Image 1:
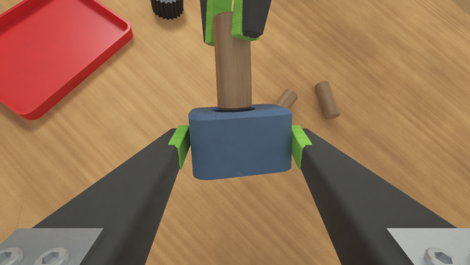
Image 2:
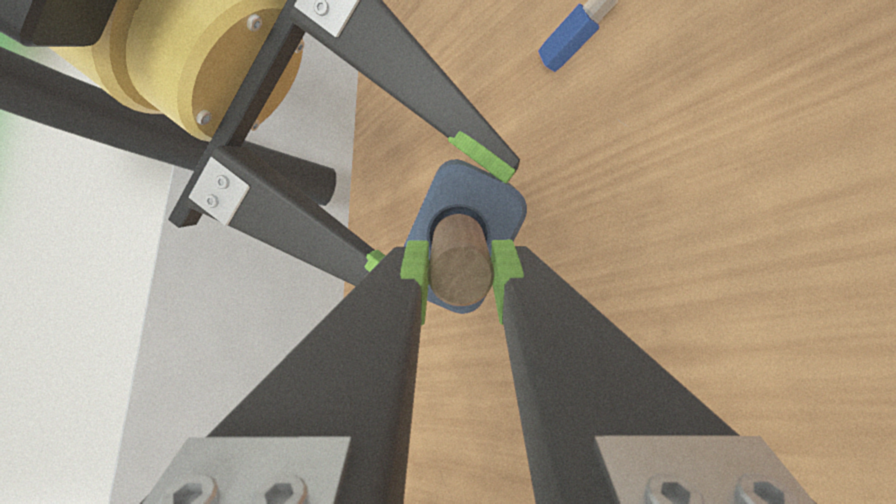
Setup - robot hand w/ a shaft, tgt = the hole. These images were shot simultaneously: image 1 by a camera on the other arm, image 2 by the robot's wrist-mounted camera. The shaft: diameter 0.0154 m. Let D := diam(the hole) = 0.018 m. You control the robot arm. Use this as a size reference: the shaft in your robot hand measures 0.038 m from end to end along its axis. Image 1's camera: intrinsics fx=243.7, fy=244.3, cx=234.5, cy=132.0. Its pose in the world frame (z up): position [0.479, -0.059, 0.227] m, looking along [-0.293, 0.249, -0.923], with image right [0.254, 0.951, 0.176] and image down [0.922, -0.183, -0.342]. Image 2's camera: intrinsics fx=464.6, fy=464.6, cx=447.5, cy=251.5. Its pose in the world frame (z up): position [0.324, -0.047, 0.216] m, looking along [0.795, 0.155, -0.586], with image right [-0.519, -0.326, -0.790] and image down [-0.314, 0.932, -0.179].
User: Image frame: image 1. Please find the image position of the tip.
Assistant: [234, 107]
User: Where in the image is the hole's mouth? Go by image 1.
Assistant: [233, 109]
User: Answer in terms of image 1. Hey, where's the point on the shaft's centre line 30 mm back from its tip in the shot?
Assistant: [232, 36]
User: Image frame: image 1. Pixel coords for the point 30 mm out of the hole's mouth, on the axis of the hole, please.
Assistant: [231, 37]
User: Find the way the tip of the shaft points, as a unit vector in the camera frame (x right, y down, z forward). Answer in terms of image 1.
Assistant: [0.04, 0.98, 0.22]
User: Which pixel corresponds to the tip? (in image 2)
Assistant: [458, 238]
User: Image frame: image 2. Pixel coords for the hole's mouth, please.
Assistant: [458, 235]
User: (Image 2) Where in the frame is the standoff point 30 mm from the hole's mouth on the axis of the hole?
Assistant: [460, 262]
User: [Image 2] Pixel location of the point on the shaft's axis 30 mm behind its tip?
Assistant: [460, 266]
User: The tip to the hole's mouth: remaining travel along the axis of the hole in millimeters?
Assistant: 0.5 mm
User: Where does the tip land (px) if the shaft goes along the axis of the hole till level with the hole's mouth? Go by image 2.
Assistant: [458, 238]
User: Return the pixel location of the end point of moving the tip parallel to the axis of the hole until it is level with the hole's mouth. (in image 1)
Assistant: [234, 109]
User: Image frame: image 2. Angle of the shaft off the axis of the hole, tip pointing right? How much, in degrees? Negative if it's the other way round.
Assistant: 0
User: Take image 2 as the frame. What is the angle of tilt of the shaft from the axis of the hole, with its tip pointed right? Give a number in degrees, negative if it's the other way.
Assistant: 0
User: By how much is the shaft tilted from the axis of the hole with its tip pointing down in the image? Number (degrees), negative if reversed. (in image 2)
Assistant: 0
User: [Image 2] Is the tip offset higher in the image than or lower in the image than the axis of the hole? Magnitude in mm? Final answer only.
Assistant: Lower, 0.7 mm
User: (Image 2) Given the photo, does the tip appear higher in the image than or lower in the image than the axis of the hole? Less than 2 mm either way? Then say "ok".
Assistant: ok
